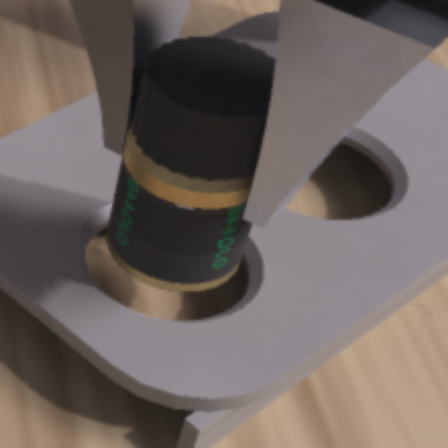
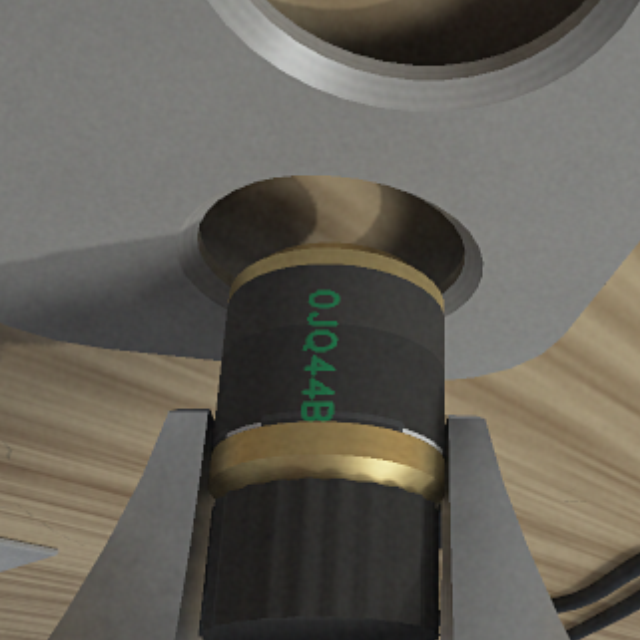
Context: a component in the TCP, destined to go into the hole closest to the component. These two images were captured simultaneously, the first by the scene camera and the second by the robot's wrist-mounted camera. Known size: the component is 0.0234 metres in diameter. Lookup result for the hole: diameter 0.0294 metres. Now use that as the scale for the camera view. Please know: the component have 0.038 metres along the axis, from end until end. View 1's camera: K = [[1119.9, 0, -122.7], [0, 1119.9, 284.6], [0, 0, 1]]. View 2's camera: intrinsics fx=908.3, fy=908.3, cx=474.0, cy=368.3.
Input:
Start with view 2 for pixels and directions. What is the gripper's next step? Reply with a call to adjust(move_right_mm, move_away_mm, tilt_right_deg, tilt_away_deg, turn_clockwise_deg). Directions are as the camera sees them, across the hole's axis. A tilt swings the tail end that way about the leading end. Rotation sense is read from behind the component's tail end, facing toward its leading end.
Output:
adjust(-0.8, -1.3, 0, 0, 0)
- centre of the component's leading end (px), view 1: [170, 253]
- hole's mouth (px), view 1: [168, 255]
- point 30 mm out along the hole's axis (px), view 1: [203, 119]
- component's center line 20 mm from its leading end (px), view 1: [194, 164]
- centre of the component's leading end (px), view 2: [339, 290]
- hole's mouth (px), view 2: [333, 268]
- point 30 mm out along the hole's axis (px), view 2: [315, 533]
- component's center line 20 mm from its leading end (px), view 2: [330, 460]
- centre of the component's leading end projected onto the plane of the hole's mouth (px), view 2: [340, 275]
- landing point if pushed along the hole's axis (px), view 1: [168, 261]

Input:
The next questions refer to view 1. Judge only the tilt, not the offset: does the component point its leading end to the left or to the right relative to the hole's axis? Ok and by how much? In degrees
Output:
0 degrees
